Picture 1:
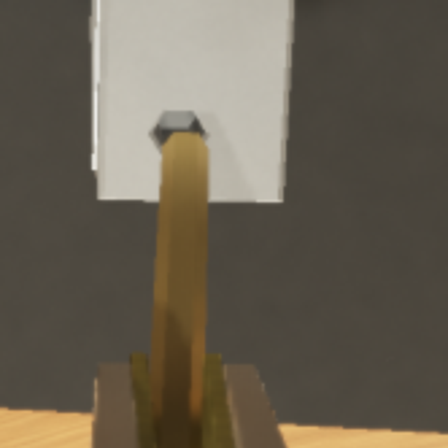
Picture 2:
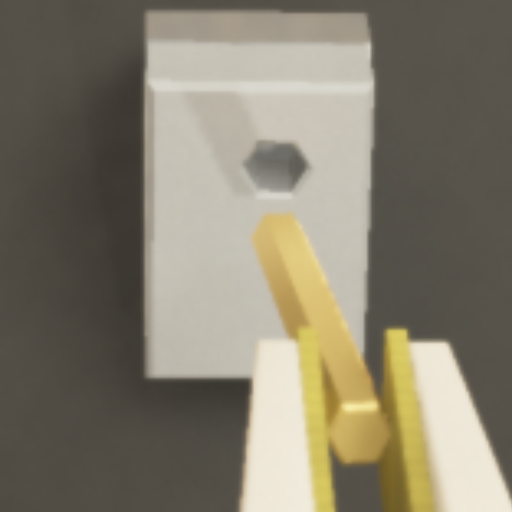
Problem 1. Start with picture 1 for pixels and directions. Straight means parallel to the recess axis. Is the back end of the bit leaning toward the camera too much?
No

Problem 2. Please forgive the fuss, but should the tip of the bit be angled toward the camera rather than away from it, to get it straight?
No

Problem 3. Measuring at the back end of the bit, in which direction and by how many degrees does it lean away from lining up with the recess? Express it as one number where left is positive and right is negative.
+7.7°

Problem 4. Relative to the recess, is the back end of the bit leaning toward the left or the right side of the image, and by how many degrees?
Toward the left side, 7.7 degrees

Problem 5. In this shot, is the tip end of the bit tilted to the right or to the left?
It's tilted to the right.

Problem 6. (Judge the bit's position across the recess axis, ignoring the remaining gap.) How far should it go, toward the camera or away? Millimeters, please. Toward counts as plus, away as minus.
-2 mm

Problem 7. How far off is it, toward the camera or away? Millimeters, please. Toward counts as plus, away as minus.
+2 mm
